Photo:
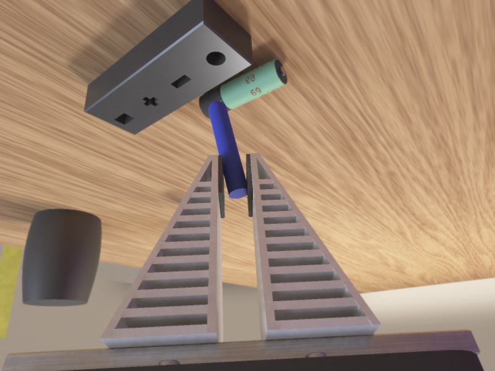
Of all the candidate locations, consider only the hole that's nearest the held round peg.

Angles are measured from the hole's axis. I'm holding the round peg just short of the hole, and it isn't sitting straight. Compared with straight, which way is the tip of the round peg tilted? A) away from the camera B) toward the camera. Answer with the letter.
A
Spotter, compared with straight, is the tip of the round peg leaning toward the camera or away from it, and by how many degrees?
Away from the camera, 5°
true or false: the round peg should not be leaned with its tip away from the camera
true
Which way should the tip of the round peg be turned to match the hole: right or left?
Right
